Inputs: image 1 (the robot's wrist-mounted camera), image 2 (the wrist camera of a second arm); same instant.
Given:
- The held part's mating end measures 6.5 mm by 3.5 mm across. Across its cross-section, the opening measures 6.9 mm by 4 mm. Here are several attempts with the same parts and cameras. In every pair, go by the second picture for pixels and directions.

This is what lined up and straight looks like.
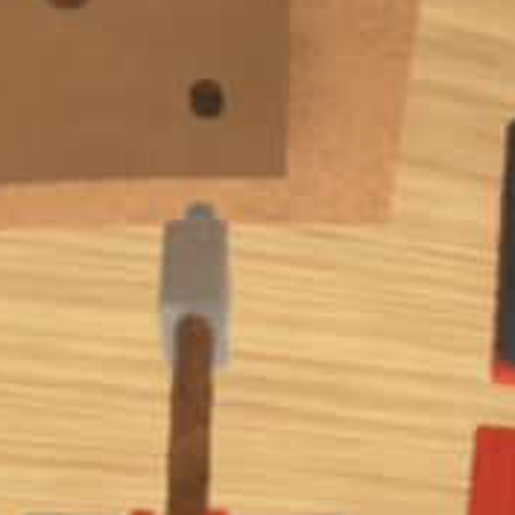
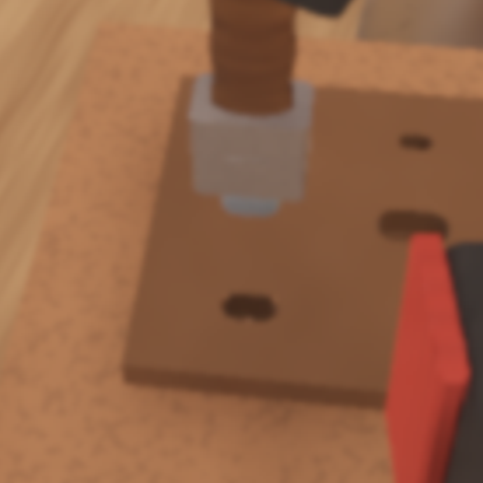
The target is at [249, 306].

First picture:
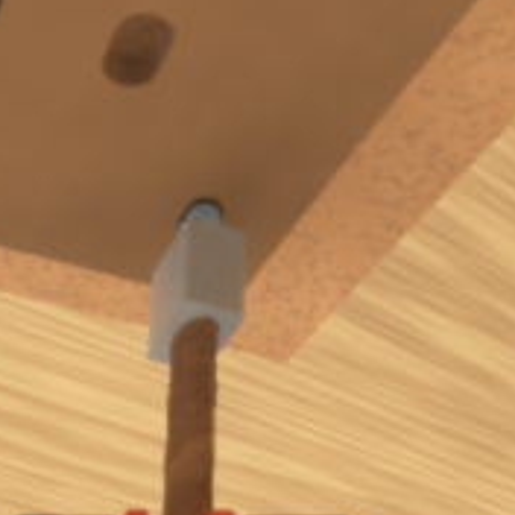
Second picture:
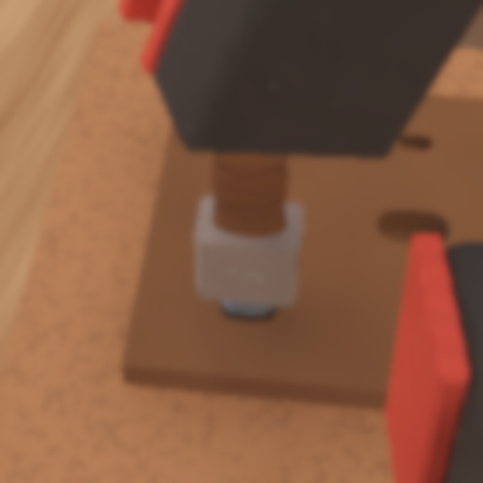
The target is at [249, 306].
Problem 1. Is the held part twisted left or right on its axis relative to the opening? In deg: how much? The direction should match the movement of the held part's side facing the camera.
0°

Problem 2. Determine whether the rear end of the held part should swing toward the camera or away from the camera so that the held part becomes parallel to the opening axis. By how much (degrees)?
0°

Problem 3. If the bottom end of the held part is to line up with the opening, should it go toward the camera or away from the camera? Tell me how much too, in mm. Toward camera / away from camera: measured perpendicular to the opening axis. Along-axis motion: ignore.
toward, 0.1 mm

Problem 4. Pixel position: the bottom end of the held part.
[247, 303]

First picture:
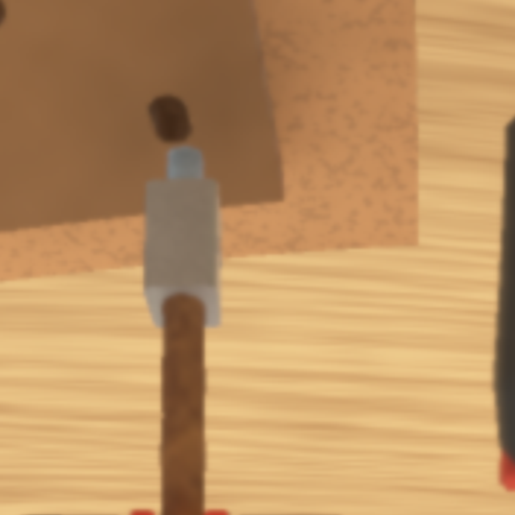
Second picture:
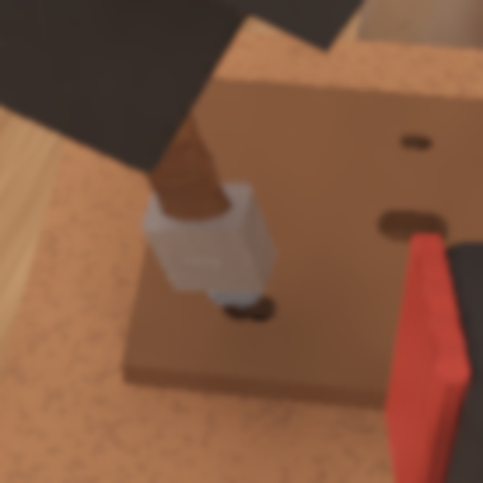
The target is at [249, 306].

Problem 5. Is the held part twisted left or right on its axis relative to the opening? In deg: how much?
left, 7°

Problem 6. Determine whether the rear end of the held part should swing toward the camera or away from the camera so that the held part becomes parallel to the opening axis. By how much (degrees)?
toward, 3°

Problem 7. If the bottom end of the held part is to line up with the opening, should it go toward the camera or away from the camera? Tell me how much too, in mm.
away, 1.5 mm

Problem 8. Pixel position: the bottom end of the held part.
[236, 294]

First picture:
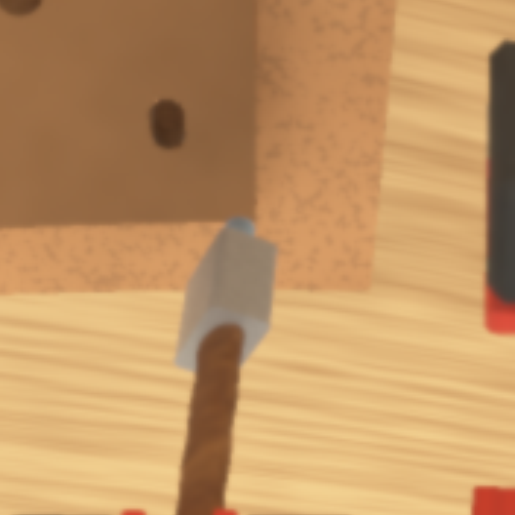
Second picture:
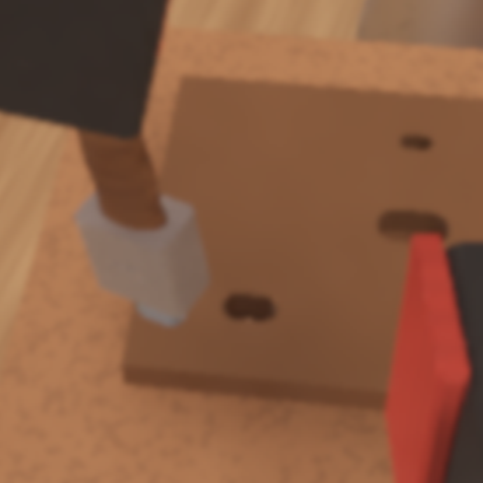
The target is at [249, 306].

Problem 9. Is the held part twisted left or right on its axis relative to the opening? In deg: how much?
left, 25°

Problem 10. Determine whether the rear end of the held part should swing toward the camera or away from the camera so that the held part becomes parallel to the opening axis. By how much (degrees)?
toward, 6°

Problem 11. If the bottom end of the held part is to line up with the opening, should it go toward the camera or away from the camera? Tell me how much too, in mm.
away, 6.3 mm

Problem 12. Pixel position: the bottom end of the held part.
[162, 310]

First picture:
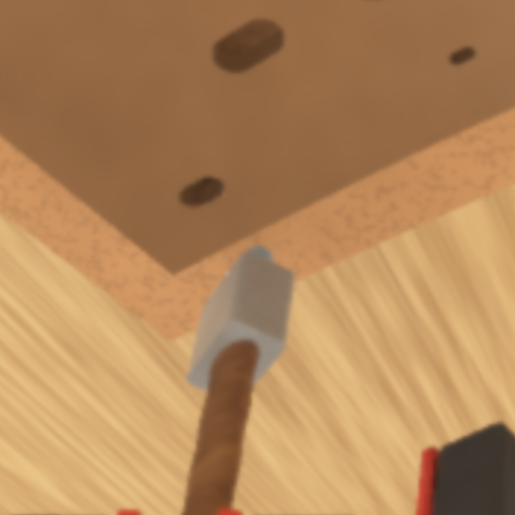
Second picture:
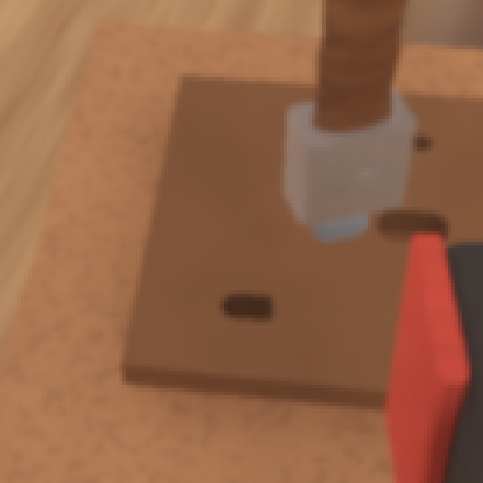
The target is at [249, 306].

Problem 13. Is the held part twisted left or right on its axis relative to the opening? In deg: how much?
right, 24°

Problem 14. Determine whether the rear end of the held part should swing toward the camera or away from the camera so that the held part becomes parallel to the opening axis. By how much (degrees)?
toward, 6°

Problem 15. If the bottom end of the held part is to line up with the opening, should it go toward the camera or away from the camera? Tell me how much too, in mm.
away, 1.1 mm

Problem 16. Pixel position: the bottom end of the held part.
[338, 227]

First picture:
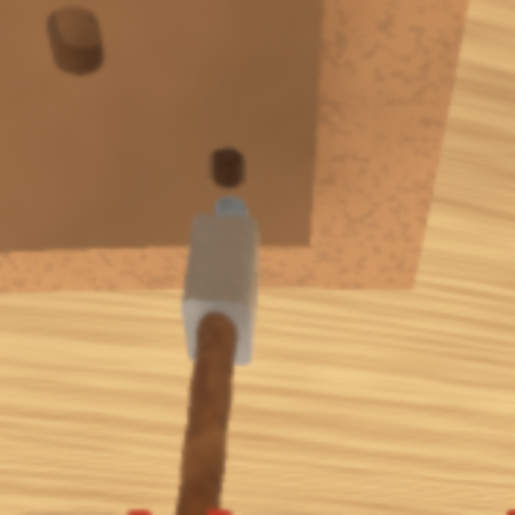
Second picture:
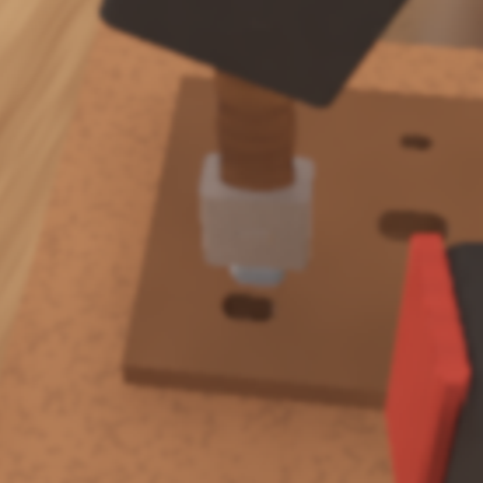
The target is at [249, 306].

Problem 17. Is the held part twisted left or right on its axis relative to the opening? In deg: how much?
right, 1°

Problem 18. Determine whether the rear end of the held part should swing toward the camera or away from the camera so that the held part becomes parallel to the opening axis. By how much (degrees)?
toward, 4°

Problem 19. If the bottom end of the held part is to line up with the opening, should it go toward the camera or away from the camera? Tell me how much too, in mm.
away, 0.8 mm

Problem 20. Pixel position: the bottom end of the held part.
[258, 273]
